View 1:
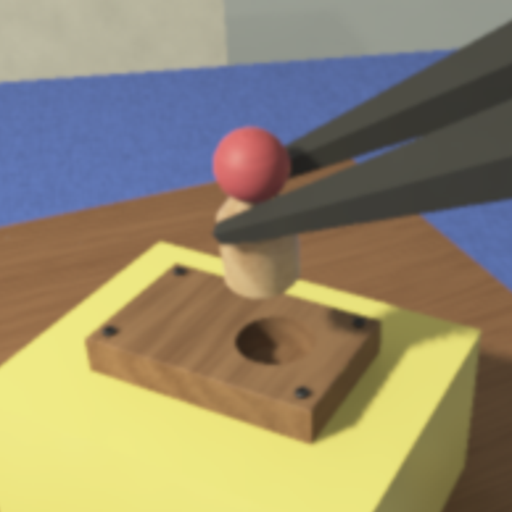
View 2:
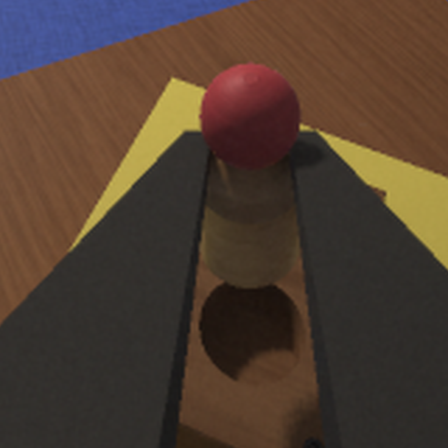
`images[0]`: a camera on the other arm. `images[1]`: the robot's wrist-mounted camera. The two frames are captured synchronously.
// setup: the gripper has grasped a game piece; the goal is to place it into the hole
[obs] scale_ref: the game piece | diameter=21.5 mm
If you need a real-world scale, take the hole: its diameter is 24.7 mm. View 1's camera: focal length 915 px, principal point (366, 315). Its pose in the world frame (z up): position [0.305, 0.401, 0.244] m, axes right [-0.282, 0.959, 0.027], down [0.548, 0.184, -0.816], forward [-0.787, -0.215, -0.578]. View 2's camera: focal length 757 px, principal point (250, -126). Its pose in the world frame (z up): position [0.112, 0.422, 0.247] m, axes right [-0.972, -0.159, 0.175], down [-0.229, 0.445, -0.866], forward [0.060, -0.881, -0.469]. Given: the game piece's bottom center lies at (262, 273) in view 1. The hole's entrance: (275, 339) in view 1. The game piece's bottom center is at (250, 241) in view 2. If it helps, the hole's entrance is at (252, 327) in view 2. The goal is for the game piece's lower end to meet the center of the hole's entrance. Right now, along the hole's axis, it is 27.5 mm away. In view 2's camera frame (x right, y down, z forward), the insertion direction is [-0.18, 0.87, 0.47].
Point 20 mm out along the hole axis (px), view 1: (273, 285)
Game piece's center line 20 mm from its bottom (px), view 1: (257, 218)
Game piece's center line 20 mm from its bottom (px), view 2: (250, 177)
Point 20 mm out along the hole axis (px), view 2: (268, 273)
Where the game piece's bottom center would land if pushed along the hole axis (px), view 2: (229, 317)
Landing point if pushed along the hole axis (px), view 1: (266, 350)
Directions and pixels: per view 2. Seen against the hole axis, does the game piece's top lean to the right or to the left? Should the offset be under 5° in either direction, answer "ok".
Left
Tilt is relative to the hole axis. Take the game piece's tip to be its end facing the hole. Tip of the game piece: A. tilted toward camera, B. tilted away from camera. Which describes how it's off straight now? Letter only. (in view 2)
B
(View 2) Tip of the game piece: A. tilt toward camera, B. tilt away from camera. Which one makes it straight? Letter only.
A
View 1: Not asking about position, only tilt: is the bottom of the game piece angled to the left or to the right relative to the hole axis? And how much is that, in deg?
2.1° right
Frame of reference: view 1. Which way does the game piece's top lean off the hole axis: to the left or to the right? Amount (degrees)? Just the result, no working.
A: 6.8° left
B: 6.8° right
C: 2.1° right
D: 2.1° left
D
